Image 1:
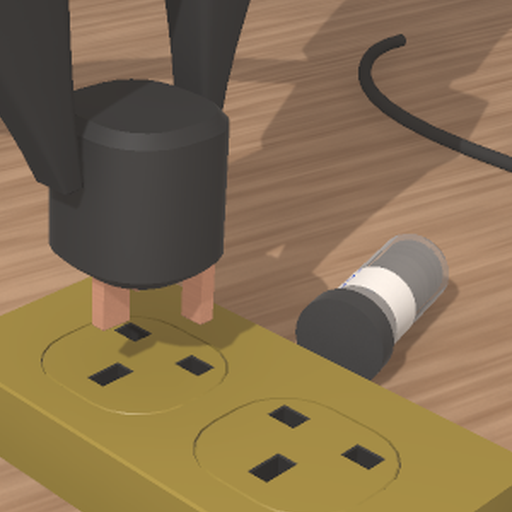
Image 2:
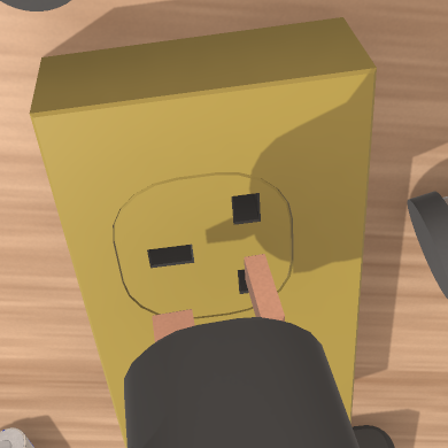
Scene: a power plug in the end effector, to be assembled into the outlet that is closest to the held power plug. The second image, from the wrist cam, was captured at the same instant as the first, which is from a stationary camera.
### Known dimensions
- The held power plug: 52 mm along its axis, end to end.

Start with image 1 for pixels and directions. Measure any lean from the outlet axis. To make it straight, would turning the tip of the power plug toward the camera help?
No
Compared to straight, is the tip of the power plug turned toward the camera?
Yes
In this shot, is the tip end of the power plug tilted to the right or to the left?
It's tilted to the left.
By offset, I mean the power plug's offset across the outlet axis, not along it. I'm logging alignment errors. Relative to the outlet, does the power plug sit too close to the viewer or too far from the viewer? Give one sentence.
It sits too close to the viewer.
